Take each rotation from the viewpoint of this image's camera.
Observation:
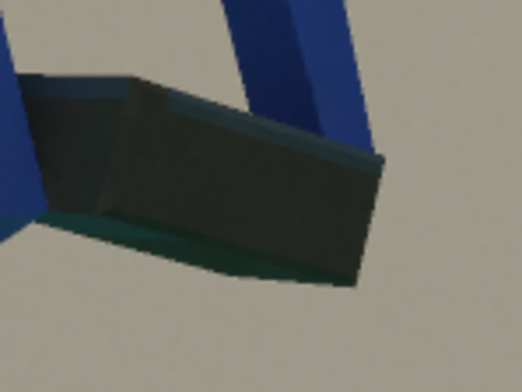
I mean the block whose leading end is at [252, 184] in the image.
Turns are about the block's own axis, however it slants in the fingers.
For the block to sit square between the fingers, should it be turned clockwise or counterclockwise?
counterclockwise
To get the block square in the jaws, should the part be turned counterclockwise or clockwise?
counterclockwise
